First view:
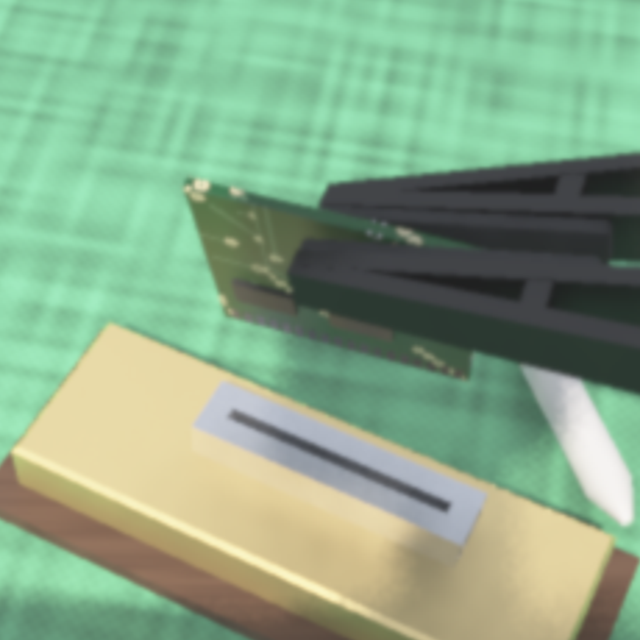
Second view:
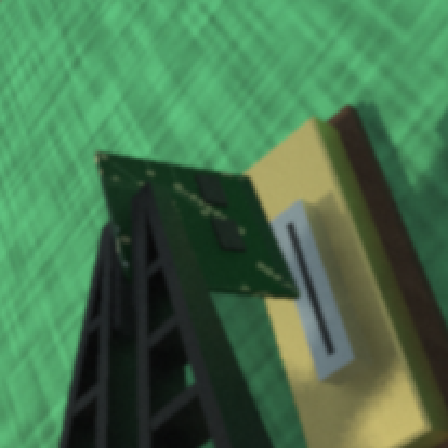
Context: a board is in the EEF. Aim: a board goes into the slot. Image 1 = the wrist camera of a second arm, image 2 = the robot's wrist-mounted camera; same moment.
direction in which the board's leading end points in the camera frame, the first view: [0.14, 0.27, 0.95]
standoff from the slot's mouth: 1.9 cm
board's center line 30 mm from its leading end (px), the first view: (335,250)

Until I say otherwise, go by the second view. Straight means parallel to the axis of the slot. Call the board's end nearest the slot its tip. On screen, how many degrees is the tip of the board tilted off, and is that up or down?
14°, up

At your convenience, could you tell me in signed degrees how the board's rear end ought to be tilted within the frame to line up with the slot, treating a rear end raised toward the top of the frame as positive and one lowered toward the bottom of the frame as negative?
+14°
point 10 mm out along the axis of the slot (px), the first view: (342,422)

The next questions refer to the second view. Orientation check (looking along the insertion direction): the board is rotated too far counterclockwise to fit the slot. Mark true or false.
True
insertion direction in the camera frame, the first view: [-0.01, 0.53, 0.85]
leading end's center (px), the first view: (346,344)
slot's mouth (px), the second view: (309,286)
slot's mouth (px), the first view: (337,459)

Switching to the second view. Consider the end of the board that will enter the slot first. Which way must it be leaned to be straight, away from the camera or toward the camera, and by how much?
Away from the camera, 12°

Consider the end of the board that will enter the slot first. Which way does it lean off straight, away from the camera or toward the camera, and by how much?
Toward the camera, 12°
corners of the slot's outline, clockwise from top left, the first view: (232,408), (452,503), (447,513), (226,417)
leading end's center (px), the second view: (273,234)

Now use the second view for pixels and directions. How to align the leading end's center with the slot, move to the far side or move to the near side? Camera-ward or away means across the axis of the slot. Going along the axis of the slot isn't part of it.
far side
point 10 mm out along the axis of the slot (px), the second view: (280,275)
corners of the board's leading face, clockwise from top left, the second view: (250,176), (301,294), (298,300), (247,181)
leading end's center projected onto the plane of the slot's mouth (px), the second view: (327,257)
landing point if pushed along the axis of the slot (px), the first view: (335,418)
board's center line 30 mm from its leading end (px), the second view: (148,218)

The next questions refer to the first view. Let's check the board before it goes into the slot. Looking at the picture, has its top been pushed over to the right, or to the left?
Left

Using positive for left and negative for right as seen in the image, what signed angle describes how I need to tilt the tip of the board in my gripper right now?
6°

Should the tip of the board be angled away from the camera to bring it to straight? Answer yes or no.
no

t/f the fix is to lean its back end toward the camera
false
